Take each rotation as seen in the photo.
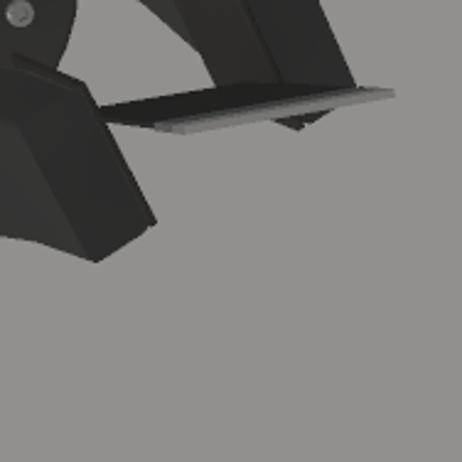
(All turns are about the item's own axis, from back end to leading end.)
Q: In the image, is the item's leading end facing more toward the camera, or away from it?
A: toward
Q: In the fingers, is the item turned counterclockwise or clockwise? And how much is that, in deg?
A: 21.5° clockwise
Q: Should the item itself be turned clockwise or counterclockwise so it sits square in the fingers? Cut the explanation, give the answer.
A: counterclockwise
